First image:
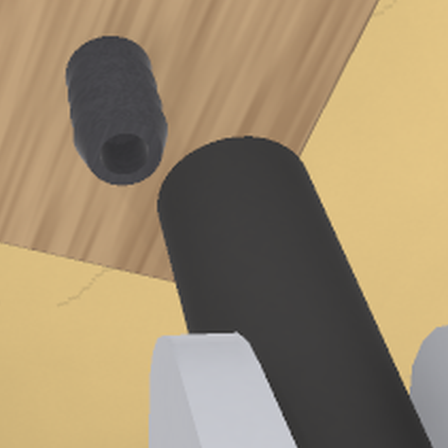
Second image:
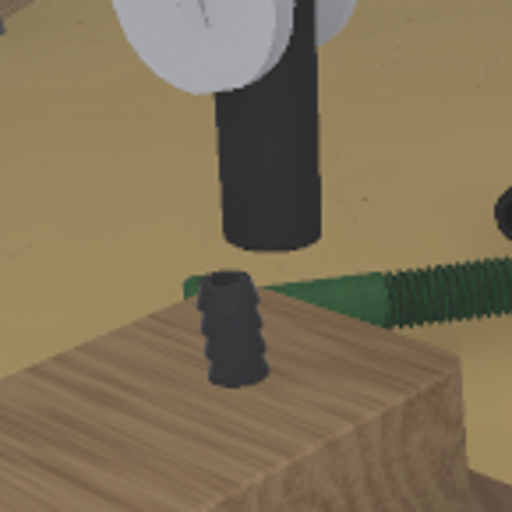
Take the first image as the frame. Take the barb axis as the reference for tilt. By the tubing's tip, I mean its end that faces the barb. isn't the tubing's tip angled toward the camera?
yes
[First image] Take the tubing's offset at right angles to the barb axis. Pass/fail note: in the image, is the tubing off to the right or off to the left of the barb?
Off to the right
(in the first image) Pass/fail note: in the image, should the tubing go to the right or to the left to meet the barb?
To the left
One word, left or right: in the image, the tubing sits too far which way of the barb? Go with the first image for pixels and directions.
right
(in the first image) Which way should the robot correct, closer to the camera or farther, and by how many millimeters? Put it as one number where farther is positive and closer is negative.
-5.0 mm
